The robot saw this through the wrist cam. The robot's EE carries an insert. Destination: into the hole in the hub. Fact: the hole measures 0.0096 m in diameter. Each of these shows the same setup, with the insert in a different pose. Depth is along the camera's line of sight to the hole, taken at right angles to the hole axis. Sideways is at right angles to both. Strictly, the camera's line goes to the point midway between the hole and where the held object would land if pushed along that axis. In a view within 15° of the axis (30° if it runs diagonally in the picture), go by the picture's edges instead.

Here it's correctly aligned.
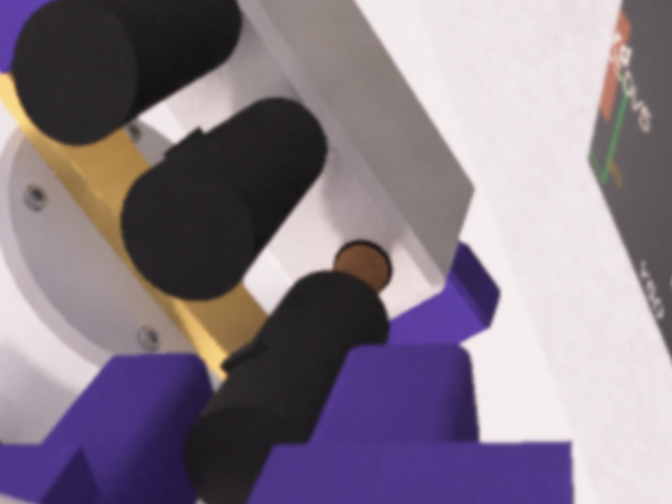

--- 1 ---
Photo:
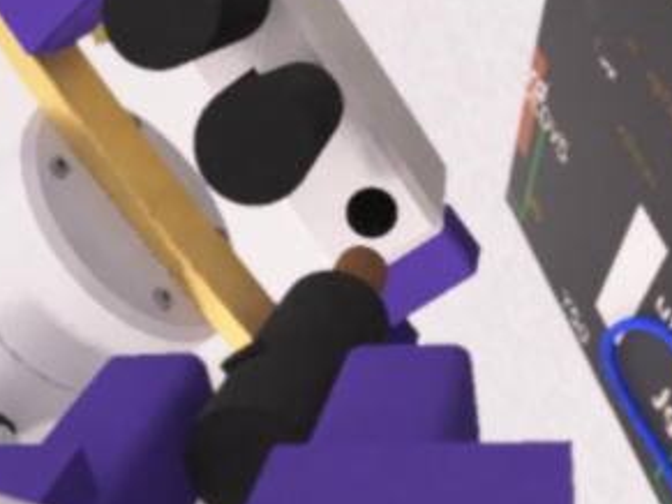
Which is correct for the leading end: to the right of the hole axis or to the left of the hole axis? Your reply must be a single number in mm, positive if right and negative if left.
1.6

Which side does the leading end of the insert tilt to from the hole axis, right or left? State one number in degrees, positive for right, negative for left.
5

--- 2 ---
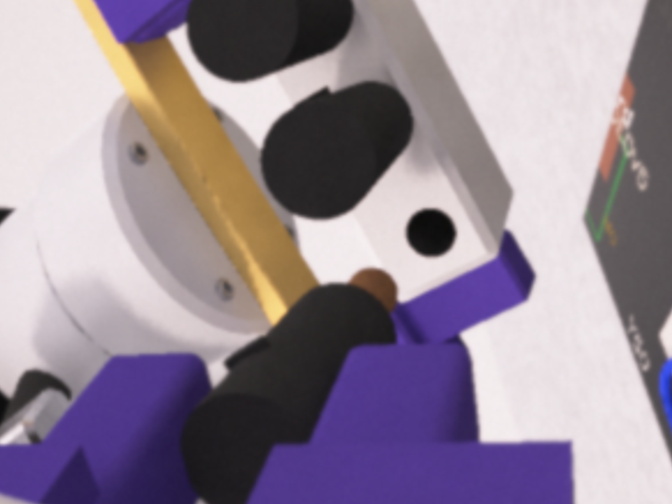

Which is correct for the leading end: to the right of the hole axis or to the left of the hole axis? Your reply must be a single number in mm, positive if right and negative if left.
-3.4

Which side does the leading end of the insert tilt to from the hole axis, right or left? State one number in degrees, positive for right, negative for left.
2
